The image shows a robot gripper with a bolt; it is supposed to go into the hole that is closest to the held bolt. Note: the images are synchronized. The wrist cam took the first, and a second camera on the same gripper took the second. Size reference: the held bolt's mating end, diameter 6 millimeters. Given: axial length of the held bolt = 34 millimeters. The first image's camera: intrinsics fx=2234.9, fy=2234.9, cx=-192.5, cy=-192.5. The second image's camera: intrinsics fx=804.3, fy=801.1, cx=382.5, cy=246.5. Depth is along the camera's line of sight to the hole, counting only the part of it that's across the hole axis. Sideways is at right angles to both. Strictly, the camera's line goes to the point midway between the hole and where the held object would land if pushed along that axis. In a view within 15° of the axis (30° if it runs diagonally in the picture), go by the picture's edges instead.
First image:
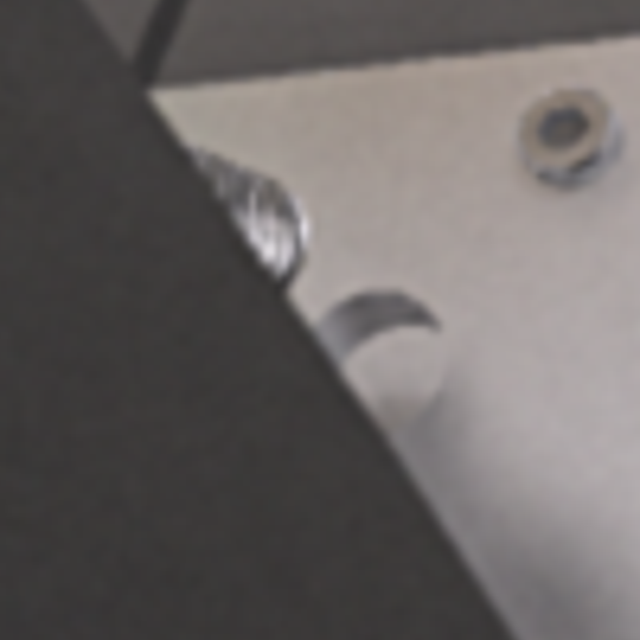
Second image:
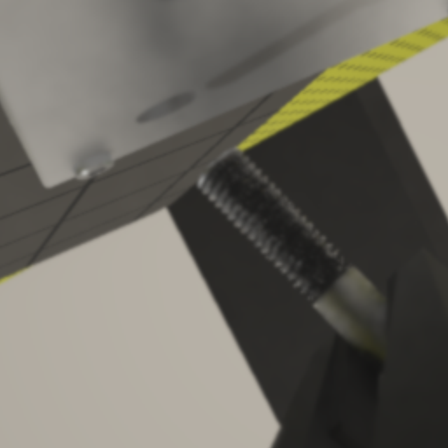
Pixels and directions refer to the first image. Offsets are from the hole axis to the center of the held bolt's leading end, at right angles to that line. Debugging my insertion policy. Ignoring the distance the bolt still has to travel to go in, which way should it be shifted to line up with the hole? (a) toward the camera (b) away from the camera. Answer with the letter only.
a
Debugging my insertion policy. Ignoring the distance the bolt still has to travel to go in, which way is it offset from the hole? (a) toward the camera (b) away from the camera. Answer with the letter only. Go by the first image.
b
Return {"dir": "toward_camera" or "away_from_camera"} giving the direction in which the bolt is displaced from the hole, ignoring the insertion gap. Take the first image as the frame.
{"dir": "away_from_camera"}
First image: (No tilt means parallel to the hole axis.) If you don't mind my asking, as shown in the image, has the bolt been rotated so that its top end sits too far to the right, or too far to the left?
Its top end sits 17.7° too far to the left.
